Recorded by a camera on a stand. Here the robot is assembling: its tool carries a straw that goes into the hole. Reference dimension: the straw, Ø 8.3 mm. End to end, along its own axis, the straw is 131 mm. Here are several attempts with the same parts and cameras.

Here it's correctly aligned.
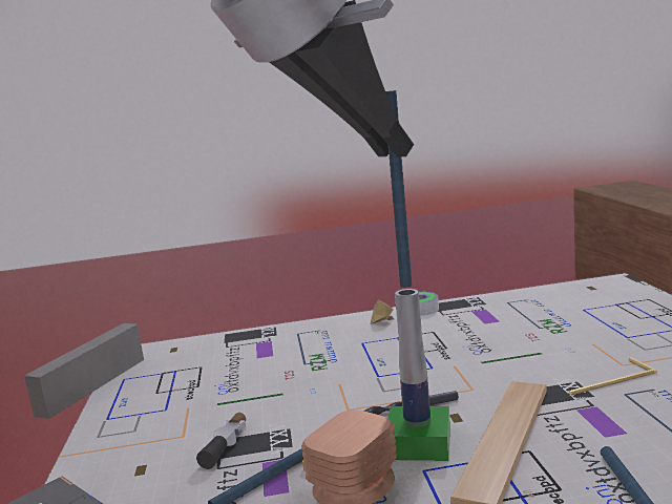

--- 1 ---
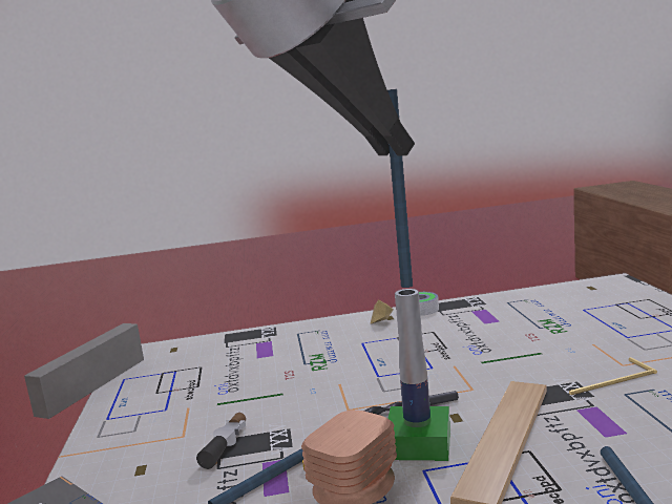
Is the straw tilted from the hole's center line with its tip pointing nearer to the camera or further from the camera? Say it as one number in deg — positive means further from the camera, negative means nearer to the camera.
0
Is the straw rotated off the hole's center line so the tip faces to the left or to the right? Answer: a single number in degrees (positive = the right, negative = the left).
0
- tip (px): (406, 286)
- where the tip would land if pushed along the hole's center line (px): (407, 294)
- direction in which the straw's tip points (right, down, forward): [0.10, 0.96, 0.24]

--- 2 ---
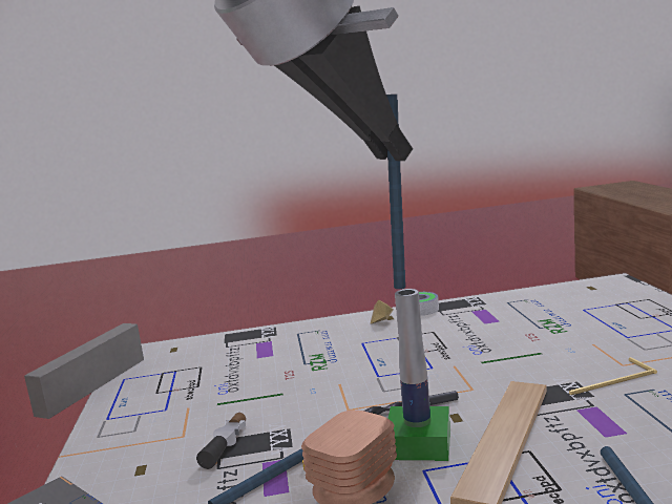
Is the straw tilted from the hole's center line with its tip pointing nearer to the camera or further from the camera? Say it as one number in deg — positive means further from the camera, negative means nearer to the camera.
2
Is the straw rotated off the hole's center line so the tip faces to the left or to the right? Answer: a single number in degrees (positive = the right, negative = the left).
-2
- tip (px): (399, 287)
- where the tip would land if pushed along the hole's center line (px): (400, 291)
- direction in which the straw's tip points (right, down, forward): [0.07, 0.96, 0.28]

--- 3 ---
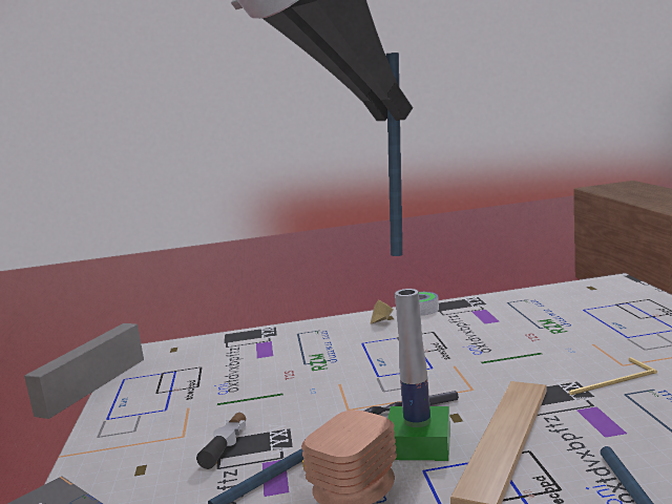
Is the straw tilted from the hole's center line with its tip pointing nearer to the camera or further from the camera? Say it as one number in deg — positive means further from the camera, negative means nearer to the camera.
-3
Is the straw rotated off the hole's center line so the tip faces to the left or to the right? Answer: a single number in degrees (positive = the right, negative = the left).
-4
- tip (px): (396, 255)
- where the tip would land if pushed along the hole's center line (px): (400, 294)
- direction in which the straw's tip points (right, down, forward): [0.04, 0.98, 0.20]

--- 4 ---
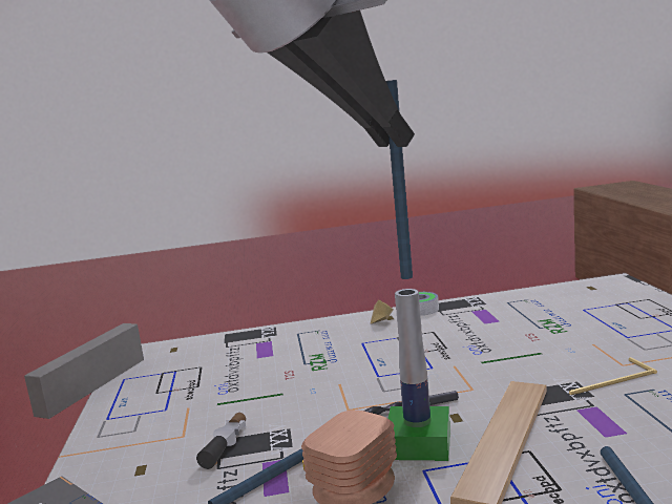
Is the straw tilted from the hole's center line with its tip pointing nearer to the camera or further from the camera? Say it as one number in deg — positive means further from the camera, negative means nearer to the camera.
0
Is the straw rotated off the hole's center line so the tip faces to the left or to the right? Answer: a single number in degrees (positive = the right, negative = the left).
0
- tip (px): (406, 277)
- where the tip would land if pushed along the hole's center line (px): (408, 293)
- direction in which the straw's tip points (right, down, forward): [0.10, 0.96, 0.24]

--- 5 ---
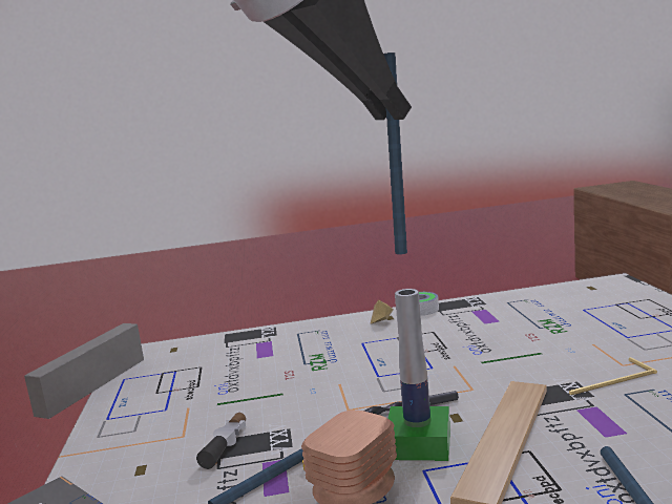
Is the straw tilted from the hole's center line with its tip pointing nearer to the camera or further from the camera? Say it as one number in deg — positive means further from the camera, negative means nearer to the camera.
-5
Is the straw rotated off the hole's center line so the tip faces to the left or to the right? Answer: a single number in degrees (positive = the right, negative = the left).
-1
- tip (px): (401, 253)
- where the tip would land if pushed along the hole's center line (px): (404, 293)
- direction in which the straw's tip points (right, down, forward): [0.08, 0.98, 0.16]

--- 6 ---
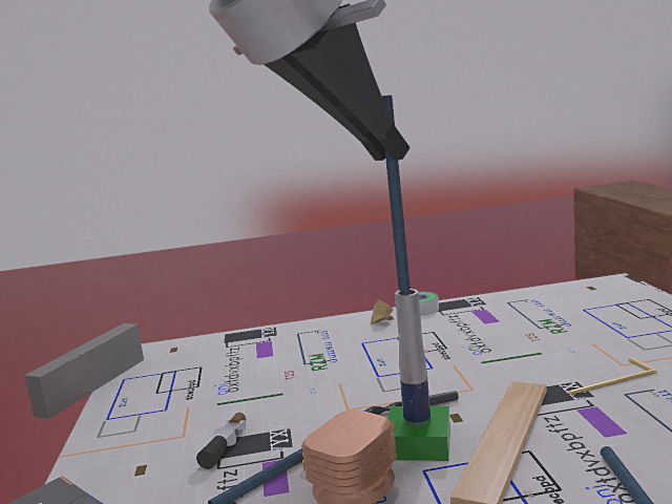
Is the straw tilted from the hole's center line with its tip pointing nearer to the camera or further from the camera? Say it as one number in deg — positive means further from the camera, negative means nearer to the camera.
-3
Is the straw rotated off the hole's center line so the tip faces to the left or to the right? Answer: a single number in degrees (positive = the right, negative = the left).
1
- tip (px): (404, 289)
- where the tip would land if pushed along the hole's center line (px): (404, 292)
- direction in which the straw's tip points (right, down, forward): [0.11, 0.97, 0.19]
